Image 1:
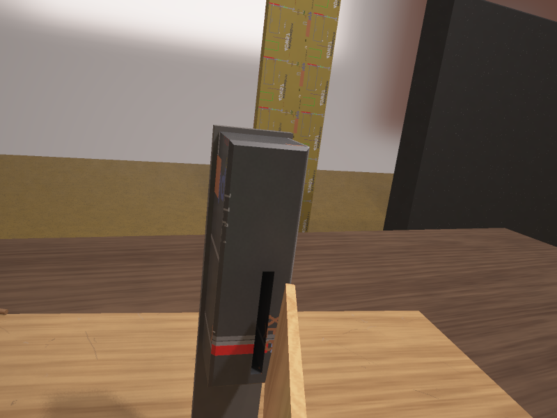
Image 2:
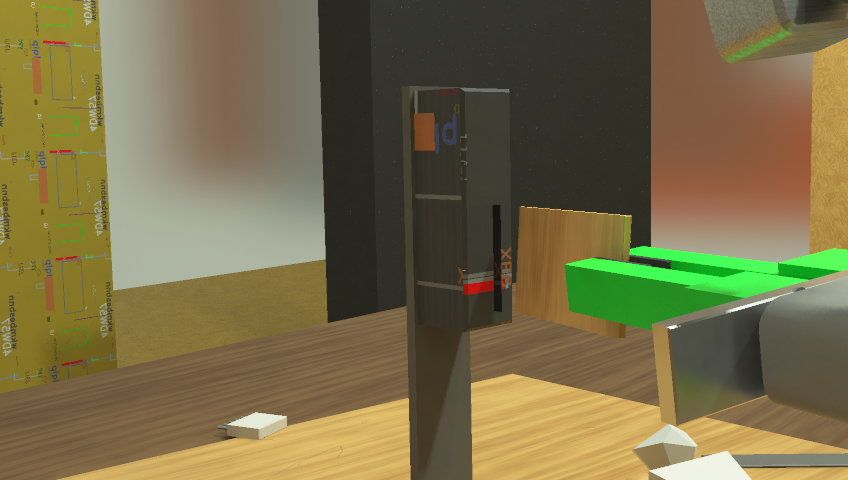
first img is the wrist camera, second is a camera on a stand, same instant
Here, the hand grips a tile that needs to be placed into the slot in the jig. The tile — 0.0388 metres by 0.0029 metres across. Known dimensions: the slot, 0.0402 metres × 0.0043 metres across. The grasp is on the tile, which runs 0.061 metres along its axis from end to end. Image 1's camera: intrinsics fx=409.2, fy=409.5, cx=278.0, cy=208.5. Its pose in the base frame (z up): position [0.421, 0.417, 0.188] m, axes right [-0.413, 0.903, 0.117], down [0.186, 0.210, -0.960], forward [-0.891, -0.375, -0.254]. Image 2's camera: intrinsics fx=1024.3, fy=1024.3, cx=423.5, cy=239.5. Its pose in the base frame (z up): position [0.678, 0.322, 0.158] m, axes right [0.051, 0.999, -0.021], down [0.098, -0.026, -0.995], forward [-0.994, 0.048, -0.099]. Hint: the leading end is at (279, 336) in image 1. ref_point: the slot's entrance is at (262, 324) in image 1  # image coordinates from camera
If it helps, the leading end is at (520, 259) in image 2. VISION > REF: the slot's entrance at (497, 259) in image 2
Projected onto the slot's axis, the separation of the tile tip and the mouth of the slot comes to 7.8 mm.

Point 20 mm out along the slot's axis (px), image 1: (276, 360)
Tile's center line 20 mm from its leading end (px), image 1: (279, 375)
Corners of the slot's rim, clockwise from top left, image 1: (262, 271), (274, 271), (261, 373), (250, 374)
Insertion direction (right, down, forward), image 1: [-0.26, -0.28, 0.93]
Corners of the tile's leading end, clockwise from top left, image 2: (519, 206), (526, 206), (521, 312), (514, 312)
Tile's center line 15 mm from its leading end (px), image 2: (543, 263)
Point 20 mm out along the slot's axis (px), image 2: (538, 263)
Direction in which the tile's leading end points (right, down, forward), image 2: [-0.46, -0.08, 0.88]
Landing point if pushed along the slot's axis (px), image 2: (504, 258)
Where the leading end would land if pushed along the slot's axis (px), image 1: (273, 324)
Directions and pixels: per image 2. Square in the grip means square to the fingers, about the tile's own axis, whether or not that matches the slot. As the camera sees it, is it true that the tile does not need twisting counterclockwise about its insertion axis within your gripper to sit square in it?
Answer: No
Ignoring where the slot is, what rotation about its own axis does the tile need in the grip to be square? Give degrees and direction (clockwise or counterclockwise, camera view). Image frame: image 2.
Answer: 11° counterclockwise
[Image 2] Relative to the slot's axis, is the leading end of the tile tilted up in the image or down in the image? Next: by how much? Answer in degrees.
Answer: 2° up
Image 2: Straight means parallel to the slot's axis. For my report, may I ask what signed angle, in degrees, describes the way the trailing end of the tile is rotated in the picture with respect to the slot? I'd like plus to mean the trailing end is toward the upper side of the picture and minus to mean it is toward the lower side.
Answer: -2°
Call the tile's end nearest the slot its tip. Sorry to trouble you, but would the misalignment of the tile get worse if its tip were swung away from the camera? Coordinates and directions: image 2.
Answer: Yes
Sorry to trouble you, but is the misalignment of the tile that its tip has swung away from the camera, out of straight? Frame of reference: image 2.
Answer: Yes
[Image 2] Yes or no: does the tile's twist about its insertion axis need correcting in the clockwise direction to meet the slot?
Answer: No
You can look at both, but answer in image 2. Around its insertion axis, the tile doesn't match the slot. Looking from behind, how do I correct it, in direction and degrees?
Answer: Counter-clockwise by 4°
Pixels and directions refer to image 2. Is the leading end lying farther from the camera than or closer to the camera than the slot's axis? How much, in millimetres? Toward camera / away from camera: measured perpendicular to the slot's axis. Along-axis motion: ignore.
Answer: 4.0 mm farther
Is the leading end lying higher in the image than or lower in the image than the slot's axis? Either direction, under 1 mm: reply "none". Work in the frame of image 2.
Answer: none
